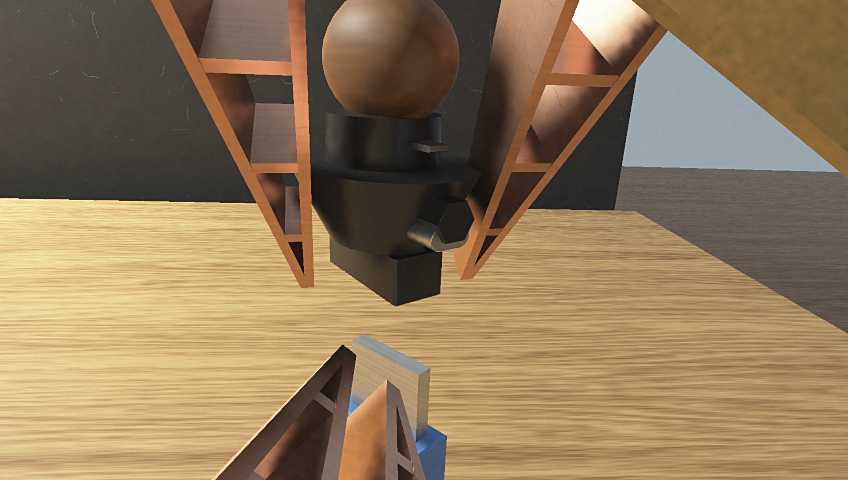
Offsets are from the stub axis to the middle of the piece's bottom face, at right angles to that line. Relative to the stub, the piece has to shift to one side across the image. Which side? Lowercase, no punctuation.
right
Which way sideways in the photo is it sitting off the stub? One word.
left
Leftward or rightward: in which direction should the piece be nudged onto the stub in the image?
Rightward
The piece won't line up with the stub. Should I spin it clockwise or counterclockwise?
Spin it 13° counterclockwise.
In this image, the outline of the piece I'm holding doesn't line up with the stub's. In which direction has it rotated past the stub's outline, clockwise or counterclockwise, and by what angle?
Clockwise, 13°.
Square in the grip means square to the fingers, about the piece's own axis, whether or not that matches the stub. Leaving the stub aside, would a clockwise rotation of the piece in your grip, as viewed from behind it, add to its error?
No
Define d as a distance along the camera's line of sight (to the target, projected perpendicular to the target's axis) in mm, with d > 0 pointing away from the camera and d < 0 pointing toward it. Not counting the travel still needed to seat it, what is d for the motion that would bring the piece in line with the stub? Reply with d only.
-2.2
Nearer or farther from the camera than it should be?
farther
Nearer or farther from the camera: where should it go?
nearer
